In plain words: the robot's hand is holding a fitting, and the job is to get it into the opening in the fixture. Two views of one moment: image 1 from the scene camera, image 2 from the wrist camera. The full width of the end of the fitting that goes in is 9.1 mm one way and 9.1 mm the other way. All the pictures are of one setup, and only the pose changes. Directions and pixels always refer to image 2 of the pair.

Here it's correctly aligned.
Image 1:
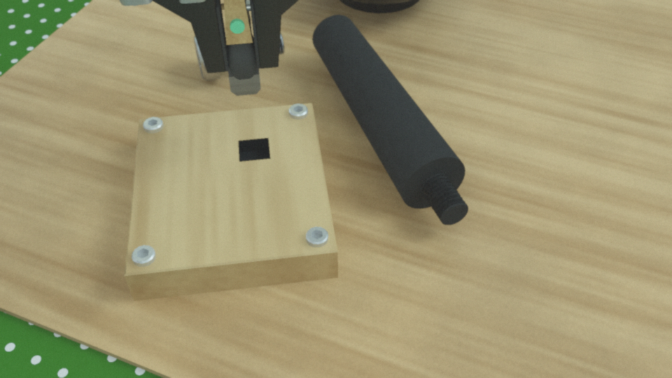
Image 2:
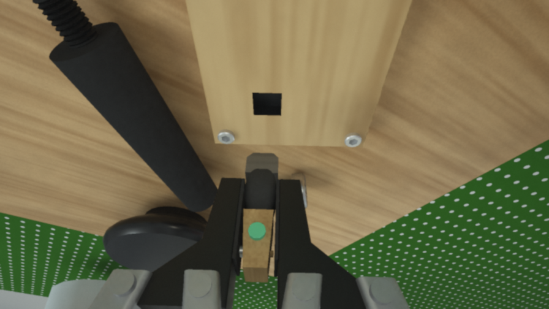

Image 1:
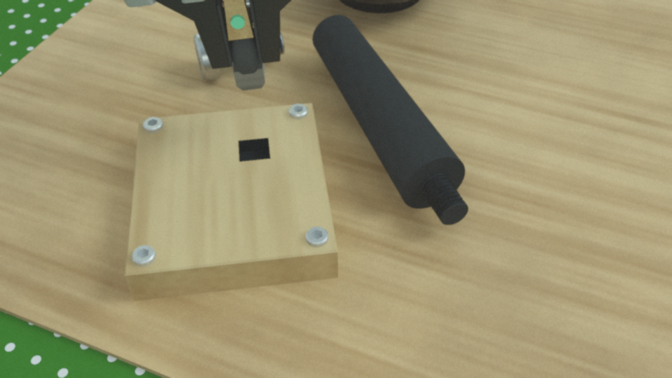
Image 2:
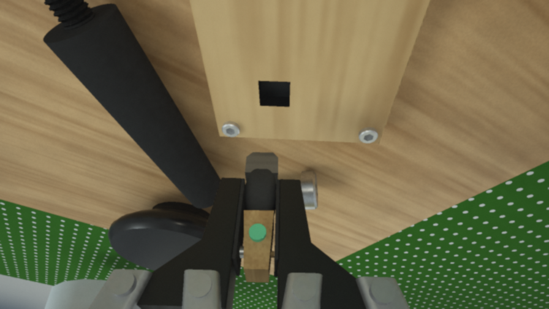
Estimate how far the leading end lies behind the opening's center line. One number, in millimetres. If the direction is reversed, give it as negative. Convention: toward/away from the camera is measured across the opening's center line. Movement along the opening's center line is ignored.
+7.5

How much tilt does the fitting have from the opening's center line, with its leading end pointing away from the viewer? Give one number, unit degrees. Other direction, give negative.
-1

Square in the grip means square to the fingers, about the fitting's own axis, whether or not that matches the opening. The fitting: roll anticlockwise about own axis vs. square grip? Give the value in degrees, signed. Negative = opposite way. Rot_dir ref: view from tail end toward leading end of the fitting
0

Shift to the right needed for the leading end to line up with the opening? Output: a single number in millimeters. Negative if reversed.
+0.9
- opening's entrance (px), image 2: x=274, y=94

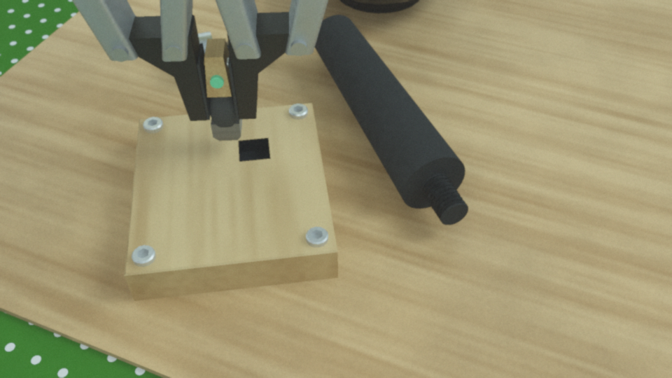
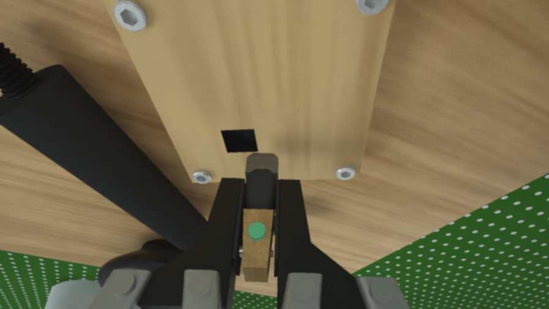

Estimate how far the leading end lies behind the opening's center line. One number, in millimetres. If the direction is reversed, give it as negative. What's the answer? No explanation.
+0.1

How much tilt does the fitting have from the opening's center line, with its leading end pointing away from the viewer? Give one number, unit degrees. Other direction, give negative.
0

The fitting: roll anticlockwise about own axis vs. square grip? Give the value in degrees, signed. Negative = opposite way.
0

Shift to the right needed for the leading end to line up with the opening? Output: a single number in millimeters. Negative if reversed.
-7.8
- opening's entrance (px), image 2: x=240, y=141

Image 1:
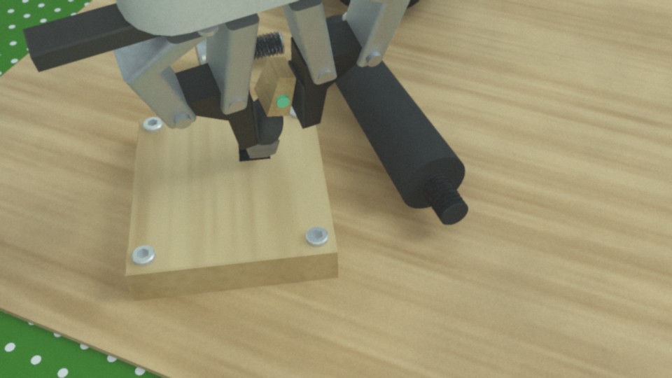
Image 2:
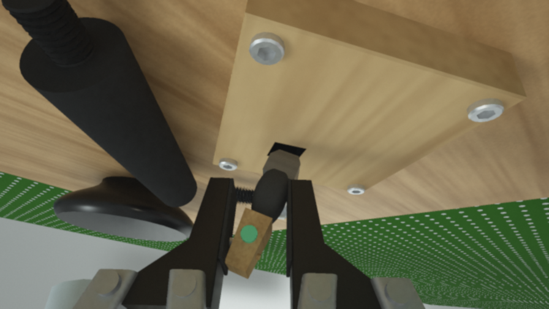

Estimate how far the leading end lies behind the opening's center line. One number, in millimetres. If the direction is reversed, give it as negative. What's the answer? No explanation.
-6.2

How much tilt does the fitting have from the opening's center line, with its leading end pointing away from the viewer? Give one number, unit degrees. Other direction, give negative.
+5

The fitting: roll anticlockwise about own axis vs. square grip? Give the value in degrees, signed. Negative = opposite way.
-1

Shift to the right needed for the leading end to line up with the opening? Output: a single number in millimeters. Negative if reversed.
-0.9
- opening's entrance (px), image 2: x=286, y=152

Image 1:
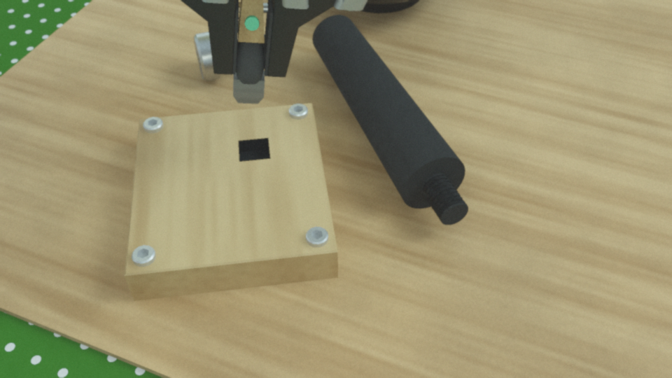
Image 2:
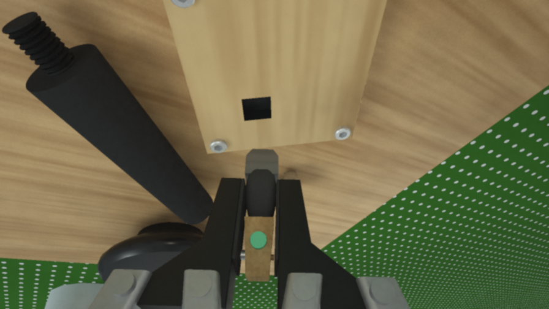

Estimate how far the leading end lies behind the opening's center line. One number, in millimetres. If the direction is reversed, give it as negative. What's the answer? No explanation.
-4.3

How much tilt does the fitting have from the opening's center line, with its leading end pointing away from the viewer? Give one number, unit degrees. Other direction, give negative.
-11

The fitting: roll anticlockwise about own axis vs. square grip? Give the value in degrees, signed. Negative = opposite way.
-1

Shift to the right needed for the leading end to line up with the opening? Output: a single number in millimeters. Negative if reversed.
+0.1
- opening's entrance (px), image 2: x=257, y=109
